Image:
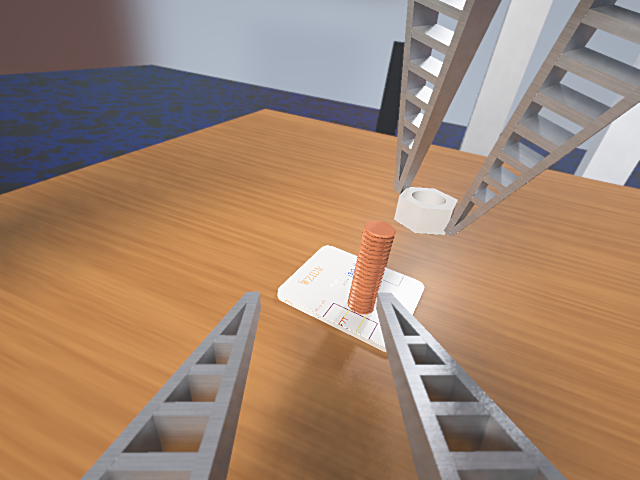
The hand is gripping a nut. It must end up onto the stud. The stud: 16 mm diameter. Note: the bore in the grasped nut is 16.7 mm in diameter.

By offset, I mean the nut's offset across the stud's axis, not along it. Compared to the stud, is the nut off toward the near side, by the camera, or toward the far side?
Toward the far side, 16.3 mm.

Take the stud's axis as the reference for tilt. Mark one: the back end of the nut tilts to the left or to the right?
left

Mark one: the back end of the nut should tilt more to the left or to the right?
right

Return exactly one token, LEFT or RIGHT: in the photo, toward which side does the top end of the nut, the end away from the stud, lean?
LEFT

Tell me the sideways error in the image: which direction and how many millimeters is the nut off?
Right, 19.0 mm

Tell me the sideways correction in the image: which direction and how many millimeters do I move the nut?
Left, 19.0 mm
